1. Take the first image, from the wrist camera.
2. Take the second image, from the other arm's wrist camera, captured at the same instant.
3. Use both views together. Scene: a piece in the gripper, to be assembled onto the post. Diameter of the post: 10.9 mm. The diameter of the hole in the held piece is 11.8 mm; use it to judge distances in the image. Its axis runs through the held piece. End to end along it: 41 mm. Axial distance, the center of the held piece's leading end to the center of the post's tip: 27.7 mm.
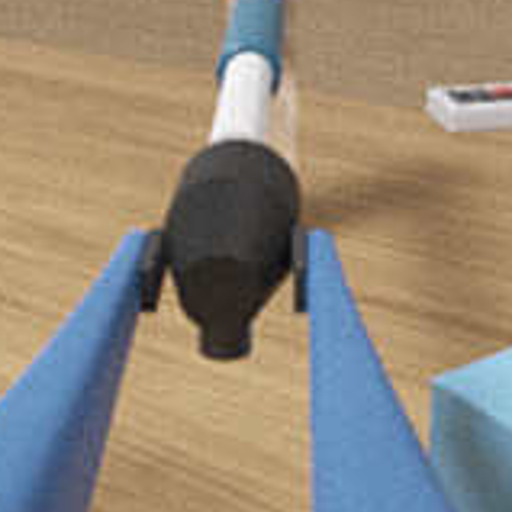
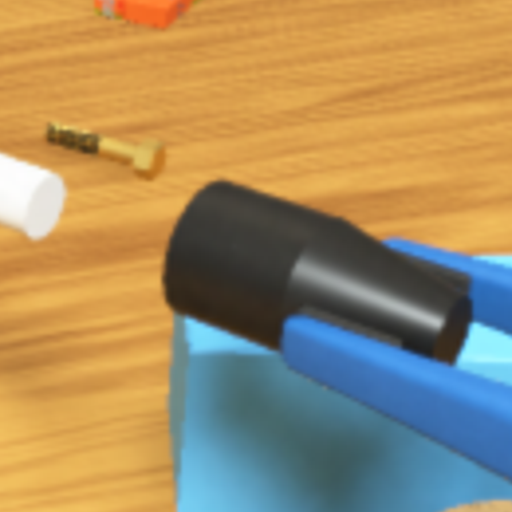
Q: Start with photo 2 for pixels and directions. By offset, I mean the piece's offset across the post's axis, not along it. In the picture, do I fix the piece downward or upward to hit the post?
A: Fix it downward in the picture.
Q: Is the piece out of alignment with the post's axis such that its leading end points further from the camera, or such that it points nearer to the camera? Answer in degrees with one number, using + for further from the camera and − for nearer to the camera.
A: +1
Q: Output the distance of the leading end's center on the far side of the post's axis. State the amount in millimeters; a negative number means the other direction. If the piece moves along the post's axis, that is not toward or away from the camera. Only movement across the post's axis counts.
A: +0.7
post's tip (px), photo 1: (236, 156)
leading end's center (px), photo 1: (239, 198)
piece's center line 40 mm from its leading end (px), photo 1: (220, 293)
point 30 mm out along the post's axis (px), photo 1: (227, 212)
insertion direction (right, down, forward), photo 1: [0.00, -0.40, 0.92]
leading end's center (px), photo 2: (201, 247)
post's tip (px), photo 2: (44, 206)
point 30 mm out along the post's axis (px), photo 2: (206, 266)
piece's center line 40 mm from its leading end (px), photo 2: (449, 335)
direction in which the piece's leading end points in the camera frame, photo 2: [-0.74, -0.29, 0.61]
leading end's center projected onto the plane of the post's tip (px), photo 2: (51, 193)
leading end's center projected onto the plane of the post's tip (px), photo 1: (246, 148)
